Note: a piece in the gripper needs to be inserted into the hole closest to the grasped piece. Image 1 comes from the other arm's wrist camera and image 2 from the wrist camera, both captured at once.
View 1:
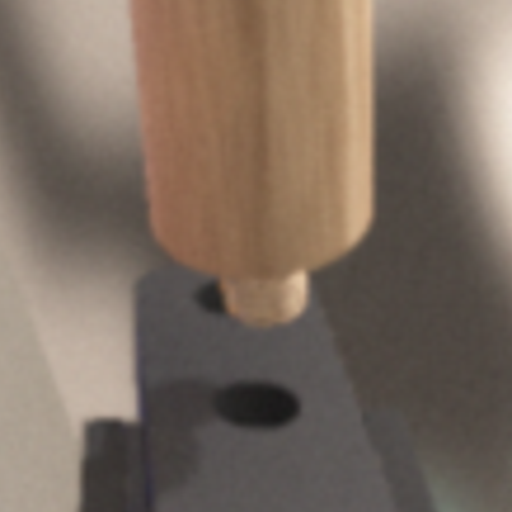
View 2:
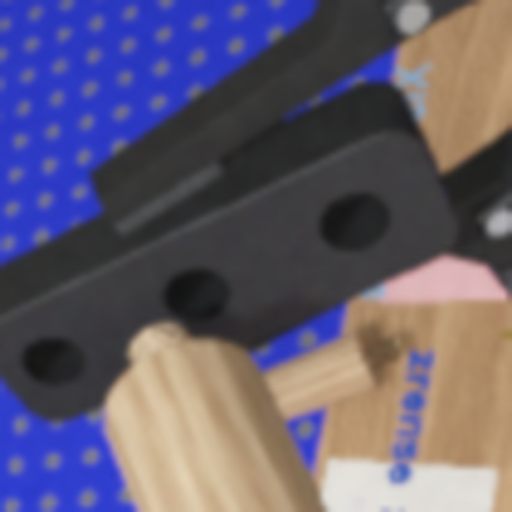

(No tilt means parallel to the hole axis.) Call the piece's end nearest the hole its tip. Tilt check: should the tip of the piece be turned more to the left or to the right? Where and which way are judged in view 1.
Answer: left

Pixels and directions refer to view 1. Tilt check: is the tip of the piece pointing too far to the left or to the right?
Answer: right

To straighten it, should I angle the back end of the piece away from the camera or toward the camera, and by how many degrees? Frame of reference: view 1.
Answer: Away from the camera, 13.4 degrees

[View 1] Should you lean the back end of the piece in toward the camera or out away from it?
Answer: away

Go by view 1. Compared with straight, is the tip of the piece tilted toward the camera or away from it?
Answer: The tip is tilted 13.4° away from the camera.

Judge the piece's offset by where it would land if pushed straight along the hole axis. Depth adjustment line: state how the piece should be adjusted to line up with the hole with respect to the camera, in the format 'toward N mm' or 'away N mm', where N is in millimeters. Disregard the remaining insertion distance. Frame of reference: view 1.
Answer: toward 7 mm

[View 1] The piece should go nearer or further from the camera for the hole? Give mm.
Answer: Nearer, 7 mm.

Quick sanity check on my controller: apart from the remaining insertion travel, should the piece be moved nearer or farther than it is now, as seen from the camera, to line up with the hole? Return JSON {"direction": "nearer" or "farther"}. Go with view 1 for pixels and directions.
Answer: {"direction": "nearer"}
